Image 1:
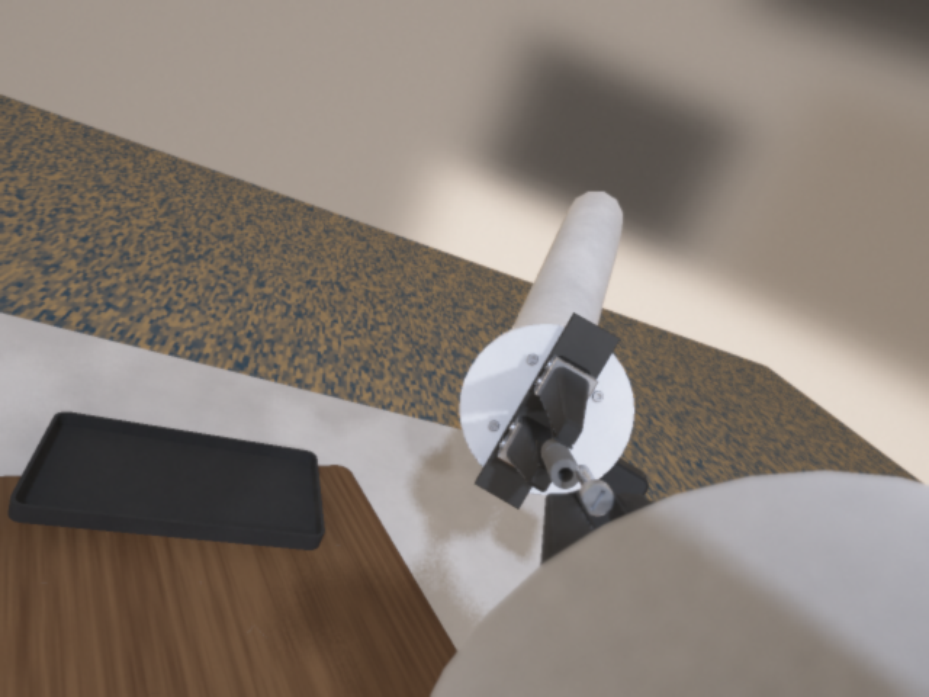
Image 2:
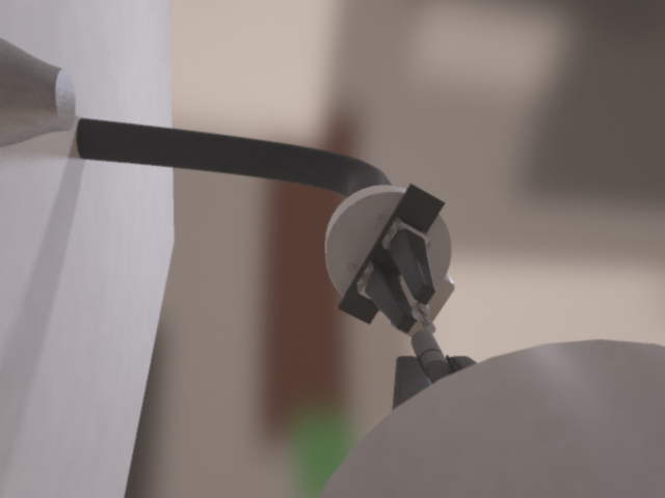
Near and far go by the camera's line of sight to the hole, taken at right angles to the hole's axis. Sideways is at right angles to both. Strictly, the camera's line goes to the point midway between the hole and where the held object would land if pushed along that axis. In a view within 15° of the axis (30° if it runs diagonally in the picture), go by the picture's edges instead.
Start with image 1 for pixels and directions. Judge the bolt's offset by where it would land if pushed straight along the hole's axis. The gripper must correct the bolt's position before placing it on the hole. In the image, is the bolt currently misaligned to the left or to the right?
To the right

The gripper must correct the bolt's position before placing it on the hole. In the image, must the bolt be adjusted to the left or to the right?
To the left

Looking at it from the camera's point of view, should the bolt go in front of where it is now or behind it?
behind

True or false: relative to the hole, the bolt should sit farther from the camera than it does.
True

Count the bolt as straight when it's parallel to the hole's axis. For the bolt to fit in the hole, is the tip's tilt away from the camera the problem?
Yes

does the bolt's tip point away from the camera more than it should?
yes

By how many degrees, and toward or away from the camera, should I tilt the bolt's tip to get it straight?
3 degrees, toward the camera.
